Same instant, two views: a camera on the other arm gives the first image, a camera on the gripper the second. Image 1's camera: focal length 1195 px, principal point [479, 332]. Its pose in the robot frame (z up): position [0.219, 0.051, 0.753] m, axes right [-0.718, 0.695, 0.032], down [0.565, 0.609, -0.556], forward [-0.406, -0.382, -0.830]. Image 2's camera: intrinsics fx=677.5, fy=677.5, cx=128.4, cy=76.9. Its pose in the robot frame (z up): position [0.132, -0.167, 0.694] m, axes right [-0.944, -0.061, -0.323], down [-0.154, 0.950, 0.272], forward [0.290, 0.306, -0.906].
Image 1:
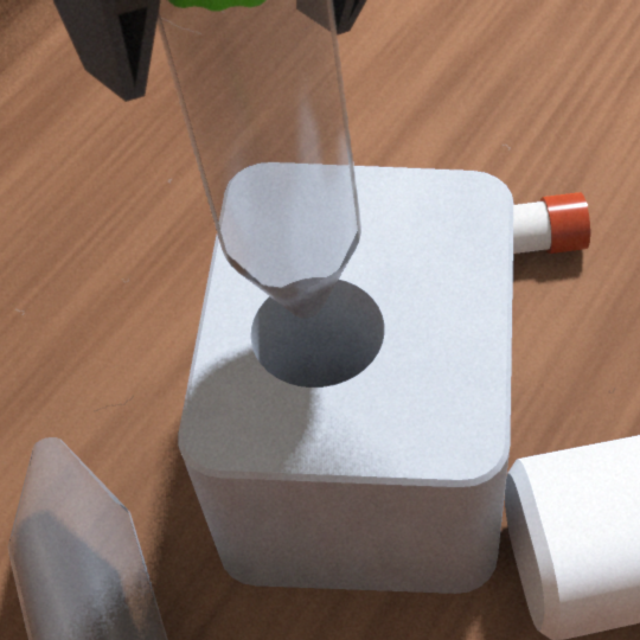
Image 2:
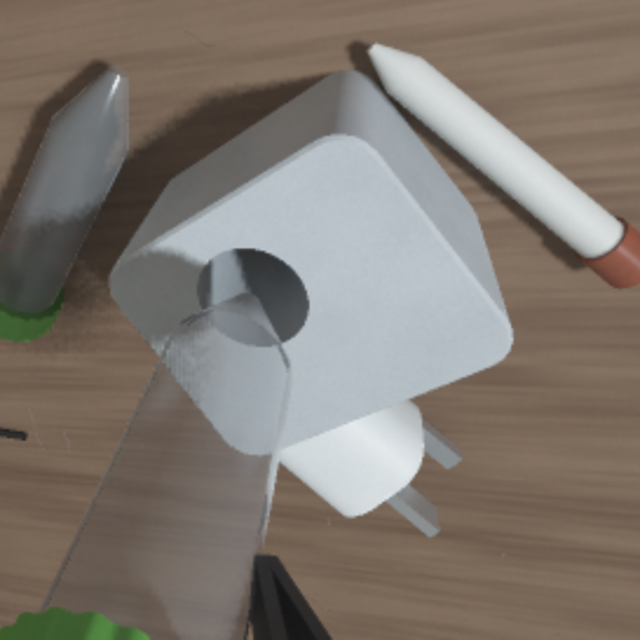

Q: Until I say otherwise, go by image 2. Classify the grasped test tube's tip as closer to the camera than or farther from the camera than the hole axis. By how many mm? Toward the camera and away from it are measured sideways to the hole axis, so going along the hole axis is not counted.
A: 2.5 mm closer

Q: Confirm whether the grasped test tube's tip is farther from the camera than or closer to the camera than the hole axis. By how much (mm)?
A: 2.5 mm closer

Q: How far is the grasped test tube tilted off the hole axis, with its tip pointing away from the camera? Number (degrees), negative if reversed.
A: +2

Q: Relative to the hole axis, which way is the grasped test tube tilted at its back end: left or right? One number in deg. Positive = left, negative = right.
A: +1

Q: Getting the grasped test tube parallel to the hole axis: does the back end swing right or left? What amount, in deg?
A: 1 degree right
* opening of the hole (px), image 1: [318, 330]
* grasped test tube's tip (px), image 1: [306, 305]
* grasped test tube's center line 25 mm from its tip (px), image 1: [289, 225]
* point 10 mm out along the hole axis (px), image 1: [313, 302]
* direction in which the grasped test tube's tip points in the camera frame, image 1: [0.00, 0.57, 0.82]
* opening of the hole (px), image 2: [251, 298]
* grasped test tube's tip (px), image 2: [247, 305]
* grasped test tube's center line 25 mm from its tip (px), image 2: [225, 372]
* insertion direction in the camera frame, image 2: [0.32, -0.27, 0.91]
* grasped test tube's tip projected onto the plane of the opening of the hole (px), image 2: [251, 289]
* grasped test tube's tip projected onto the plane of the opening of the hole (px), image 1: [309, 323]

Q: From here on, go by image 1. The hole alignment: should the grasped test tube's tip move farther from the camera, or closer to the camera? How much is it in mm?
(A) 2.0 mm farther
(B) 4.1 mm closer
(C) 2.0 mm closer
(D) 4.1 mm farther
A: C

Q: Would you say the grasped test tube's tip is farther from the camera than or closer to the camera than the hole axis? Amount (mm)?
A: 2.0 mm farther
